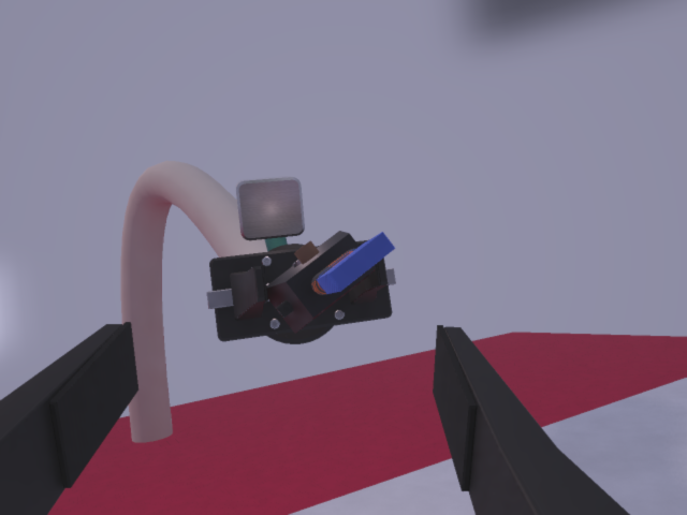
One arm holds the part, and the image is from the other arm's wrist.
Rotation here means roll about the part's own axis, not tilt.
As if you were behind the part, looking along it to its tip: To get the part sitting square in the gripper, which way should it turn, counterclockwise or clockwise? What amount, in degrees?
Counterclockwise, 30.2°
